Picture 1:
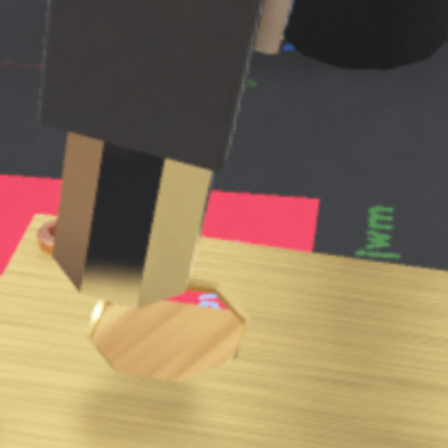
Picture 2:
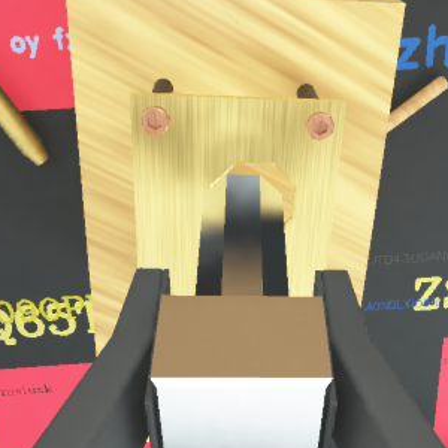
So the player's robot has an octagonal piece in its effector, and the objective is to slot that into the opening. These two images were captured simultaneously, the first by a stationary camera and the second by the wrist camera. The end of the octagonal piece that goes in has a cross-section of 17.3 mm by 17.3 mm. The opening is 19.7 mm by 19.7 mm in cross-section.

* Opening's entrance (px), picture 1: [168, 325]
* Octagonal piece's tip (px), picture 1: [124, 260]
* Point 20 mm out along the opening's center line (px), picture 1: [163, 204]
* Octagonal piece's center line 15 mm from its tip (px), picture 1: [140, 169]
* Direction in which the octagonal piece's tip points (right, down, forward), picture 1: [-0.19, 0.68, 0.71]
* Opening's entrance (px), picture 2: [253, 202]
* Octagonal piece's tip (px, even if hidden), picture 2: [242, 206]
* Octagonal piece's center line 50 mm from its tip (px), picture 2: [241, 373]
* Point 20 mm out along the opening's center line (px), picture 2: [258, 238]
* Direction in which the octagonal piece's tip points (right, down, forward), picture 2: [-0.01, -0.67, 0.74]
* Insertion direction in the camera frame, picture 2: [-0.06, -0.51, 0.86]
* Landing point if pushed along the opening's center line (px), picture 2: [241, 184]
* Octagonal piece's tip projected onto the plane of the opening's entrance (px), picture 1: [129, 335]
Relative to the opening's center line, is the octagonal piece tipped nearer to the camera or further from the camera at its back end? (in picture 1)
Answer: Nearer
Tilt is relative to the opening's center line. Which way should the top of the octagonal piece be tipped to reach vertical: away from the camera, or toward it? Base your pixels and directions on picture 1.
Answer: away
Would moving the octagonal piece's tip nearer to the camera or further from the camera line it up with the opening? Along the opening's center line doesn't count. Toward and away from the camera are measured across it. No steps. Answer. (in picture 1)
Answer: Further
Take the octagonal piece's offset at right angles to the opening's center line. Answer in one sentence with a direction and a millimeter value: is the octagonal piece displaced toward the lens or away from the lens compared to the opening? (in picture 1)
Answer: It is displaced 1.8 mm toward the lens.
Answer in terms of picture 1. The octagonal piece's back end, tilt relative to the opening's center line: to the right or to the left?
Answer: Right
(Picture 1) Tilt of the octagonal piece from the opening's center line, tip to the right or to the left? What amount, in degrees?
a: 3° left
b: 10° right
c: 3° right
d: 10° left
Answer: d
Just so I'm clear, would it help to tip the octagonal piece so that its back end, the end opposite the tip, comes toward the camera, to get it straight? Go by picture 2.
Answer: Yes
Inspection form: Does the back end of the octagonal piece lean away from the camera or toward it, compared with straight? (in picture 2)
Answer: The back end leans 11° away from the camera.
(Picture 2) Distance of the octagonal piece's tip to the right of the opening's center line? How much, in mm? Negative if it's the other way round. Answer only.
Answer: -2.6
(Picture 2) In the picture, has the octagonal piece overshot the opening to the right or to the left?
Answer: It has overshot to the left.
